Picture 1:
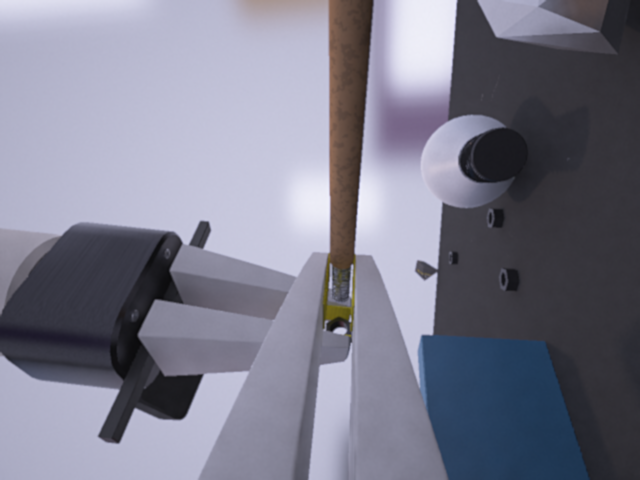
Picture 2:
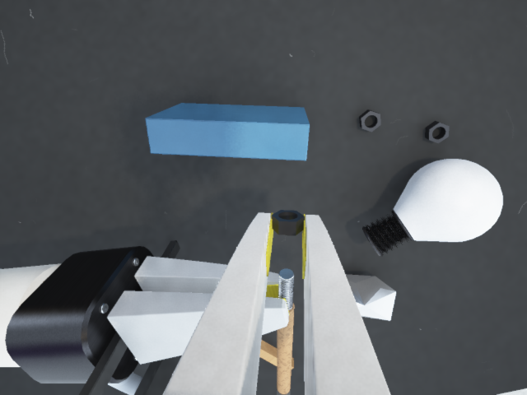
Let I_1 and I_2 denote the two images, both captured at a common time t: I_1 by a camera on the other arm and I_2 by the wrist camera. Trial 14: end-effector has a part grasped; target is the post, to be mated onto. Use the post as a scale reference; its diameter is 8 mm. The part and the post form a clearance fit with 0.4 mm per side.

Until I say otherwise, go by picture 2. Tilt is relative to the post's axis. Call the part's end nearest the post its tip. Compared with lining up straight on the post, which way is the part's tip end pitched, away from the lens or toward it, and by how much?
Toward the lens, 11°
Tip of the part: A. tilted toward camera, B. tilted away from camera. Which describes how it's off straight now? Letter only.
A
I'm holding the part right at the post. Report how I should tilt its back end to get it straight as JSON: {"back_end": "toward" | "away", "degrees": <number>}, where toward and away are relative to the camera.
{"back_end": "toward", "degrees": 11}
